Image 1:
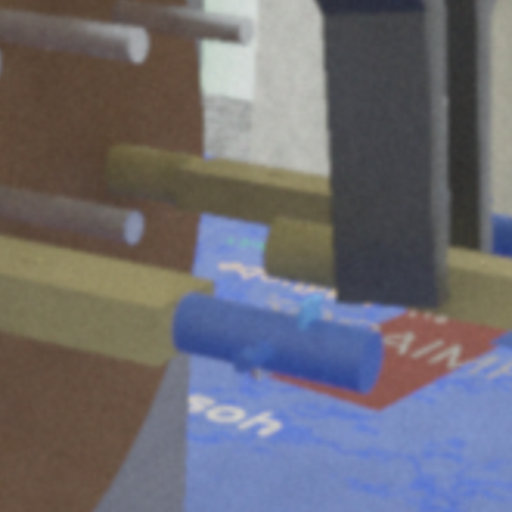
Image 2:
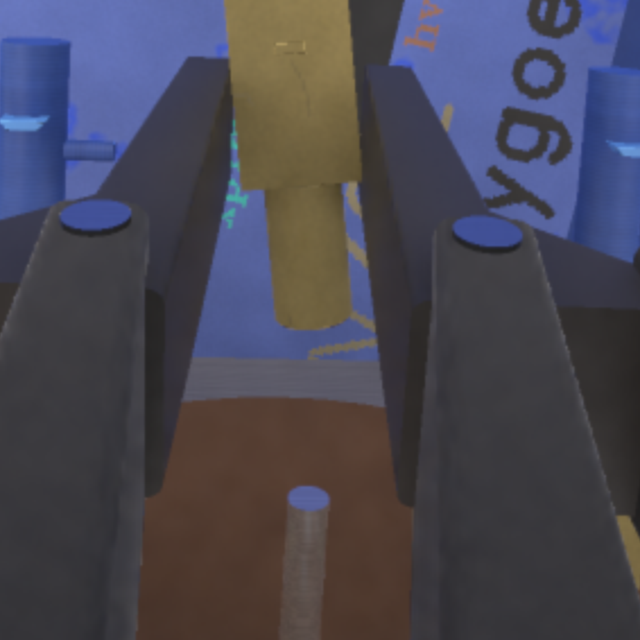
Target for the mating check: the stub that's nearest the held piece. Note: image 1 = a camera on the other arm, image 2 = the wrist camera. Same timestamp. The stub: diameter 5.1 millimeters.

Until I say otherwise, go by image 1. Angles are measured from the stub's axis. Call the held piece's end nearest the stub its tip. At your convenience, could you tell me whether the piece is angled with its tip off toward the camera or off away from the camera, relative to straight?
Toward
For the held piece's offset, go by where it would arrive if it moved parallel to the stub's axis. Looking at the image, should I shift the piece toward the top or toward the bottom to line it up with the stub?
Shift it toward the bottom of the image.
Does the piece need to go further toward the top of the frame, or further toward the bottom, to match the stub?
Further toward the bottom
